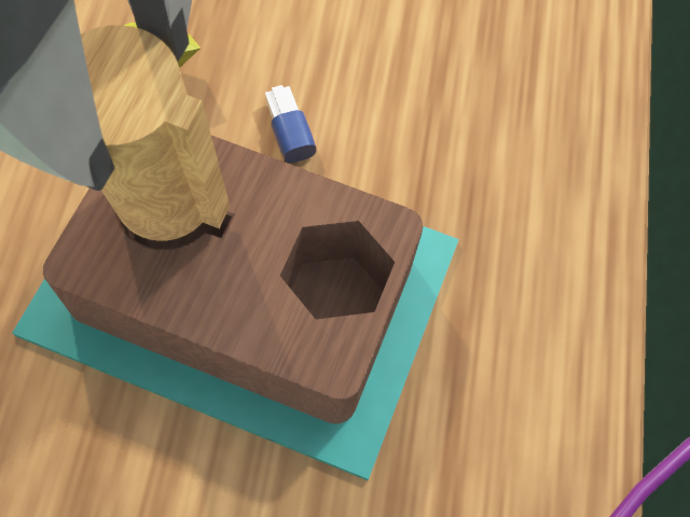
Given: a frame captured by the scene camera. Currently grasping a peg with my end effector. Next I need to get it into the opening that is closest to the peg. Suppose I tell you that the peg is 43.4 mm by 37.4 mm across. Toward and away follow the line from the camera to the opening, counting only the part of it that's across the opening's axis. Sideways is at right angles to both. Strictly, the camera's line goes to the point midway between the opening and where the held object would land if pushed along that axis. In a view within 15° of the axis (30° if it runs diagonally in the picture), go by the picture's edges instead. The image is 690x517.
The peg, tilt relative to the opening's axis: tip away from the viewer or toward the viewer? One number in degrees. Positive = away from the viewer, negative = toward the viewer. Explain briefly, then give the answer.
Tip at (164, 193)
50 mm back along its center line: (137, 135)
If it were straight, that would be at (140, 118)
The difference has a component of 15.0 px toward the viewer
At about 2.66 px/mm, that's 15.0 / 2.66 = 5.6 mm
Its top leans asin(5.6 / 50) = 6° that way, so its tip points away from the viewer
Answer: 6

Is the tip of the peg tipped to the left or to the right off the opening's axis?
right

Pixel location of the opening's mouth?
(167, 203)

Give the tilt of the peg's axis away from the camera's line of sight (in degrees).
23

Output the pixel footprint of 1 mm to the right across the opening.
2.7

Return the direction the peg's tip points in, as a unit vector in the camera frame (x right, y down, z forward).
[-0.04, 0.29, 0.96]

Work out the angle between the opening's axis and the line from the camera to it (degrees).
29

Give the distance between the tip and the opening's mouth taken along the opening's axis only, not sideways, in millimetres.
8.2

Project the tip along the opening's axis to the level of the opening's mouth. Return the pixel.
(167, 203)

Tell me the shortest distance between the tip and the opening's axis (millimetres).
0.0
